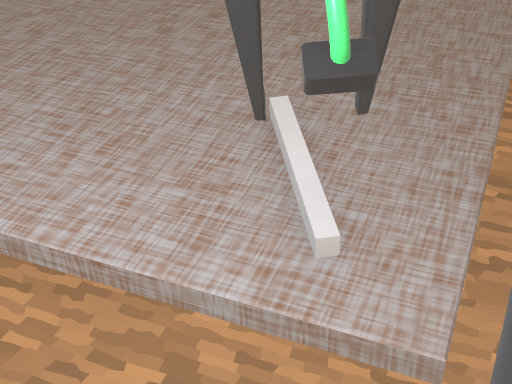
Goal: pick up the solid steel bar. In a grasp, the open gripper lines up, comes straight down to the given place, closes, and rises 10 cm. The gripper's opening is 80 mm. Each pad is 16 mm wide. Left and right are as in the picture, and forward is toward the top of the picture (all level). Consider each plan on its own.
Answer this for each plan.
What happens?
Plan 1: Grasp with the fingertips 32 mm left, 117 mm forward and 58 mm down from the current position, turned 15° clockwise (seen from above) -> It slips out as the fingers close.
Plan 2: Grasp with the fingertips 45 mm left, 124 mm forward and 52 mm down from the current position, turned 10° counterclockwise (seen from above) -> The fingers miss it, and close on air.
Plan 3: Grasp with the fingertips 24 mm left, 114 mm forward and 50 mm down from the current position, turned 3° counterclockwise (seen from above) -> It swings in the fingers, since they grip too far from its center of mass.
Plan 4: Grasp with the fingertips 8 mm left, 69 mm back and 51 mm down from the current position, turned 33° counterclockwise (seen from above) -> It swings in the fingers, since they grip too far from its center of mass.
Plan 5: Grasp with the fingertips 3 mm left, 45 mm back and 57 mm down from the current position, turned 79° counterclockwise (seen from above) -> A finger hits the solid steel bar on the way in.
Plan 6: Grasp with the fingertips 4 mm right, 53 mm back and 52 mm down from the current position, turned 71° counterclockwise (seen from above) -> A finger hits the solid steel bar on the way in.
